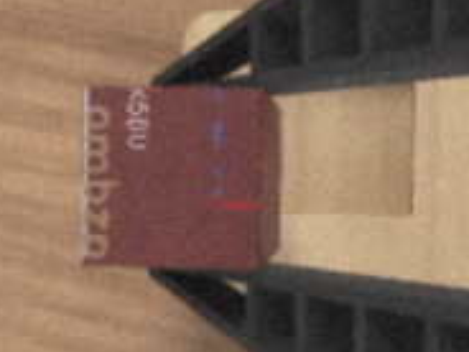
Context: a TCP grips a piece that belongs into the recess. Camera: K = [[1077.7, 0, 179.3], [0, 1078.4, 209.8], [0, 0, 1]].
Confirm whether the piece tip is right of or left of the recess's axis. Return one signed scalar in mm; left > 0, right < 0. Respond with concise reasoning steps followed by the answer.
Bottom at [211, 178], recess at [330, 133]
Gap along the axis ≈ 22.1 mm
Pushed straight in, it lands at [227, 178]
Its miss has a component of 102.7 px left
Scale that way ≈ 6.21 px/mm
Offset = 102.7 / 6.21 = 16.5 mm
Answer: 16.5

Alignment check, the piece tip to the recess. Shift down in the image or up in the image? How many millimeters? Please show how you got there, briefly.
Bottom at [211, 178], recess at [330, 133]
Gap along the axis ≈ 22.1 mm
Pushed straight in, it lands at [227, 178]
Its miss has a component of 45.2 px down in the image
Scale that way ≈ 6.2 px/mm
Offset = 45.2 / 6.2 = 7.3 mm
Answer: 7.3 mm up

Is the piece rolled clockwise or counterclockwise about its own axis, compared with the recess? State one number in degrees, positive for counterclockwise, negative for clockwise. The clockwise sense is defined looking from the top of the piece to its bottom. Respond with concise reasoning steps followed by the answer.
Across its bottom, its midline runs from [210, 247] to [212, 108]
Matched to the recess, that would run from [210, 247] to [212, 108]
So it's rolled about 0°
Answer: 0

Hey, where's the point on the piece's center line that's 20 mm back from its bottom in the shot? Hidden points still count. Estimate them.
[191, 178]

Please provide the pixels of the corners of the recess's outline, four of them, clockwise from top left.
[250, 50], [416, 50], [413, 217], [247, 213]

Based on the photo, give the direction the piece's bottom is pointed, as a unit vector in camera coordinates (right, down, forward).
[0.15, -0.03, 0.99]

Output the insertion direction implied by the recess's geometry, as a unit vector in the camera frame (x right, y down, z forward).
[0.15, -0.03, 0.99]

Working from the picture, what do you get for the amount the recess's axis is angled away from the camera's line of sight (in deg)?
3

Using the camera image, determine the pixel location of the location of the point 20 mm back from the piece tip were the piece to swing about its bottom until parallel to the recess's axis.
[191, 178]
